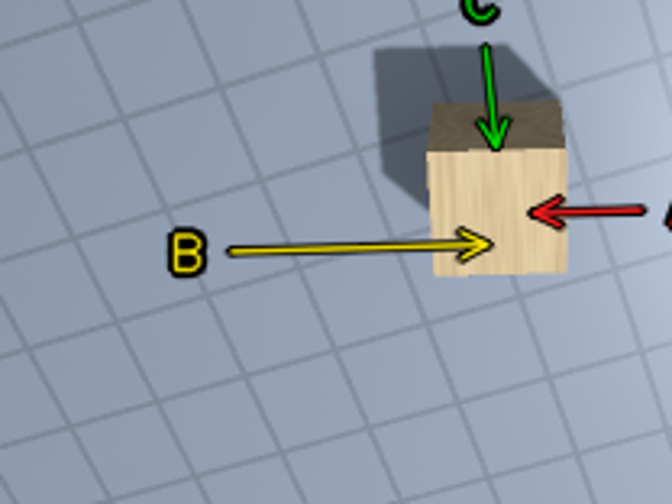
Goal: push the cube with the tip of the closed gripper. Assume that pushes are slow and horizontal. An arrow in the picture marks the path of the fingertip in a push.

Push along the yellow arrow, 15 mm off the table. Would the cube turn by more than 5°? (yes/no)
yes
